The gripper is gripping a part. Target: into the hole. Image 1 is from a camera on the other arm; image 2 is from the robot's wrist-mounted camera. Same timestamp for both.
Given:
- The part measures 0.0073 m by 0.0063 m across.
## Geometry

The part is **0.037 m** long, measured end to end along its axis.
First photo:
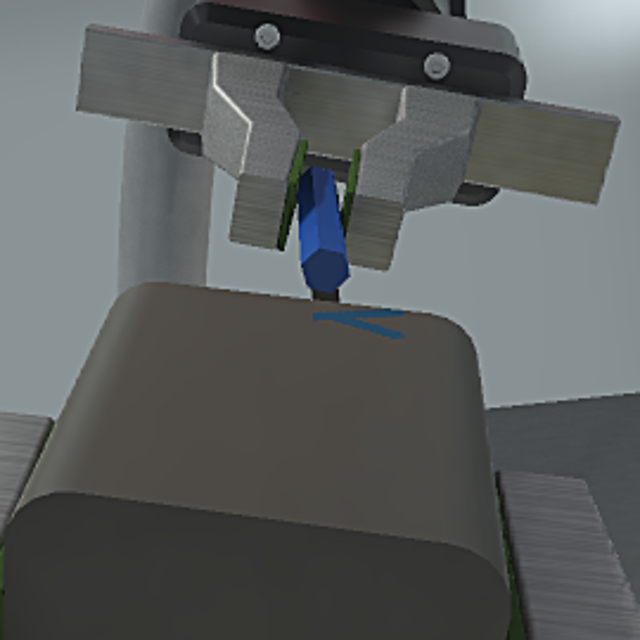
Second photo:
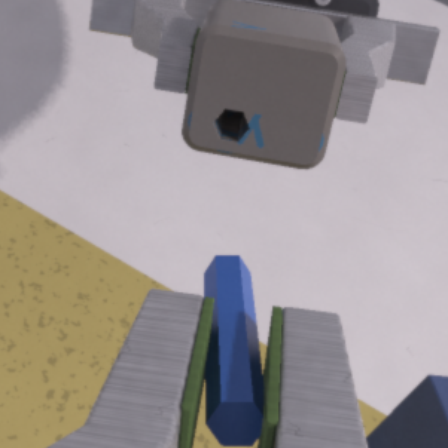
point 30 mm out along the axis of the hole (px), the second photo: (224, 171)
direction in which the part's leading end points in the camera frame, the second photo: [0.04, -0.40, 0.92]
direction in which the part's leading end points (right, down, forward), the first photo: [-0.07, 0.40, -0.91]
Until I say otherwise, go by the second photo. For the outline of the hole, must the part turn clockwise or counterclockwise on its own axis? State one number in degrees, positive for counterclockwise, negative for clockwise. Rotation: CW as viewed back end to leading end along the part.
-10
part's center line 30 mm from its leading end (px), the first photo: (318, 200)
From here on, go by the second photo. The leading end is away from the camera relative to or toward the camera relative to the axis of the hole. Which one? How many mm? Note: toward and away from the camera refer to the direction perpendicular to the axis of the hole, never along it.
away, 3 mm
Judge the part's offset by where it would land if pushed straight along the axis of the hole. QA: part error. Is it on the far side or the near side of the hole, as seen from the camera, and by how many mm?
Far side, 3 mm
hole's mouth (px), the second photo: (231, 125)
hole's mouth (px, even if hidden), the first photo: (330, 503)
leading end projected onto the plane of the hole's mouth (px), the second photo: (242, 140)
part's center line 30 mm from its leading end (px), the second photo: (234, 387)
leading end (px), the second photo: (227, 273)
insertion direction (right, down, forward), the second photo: [0.12, -0.38, 0.92]
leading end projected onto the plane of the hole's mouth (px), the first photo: (295, 526)
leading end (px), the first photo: (325, 270)
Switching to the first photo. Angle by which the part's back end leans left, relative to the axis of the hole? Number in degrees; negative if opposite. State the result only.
5
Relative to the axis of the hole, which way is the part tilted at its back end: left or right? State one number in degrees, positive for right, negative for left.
-5
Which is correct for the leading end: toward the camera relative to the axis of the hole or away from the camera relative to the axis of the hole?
away
